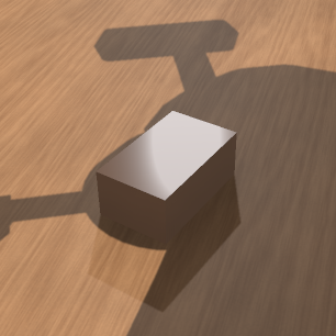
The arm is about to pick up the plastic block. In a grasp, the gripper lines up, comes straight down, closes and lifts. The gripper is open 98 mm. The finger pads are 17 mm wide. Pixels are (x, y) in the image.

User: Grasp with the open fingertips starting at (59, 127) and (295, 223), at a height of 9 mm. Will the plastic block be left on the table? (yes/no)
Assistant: no
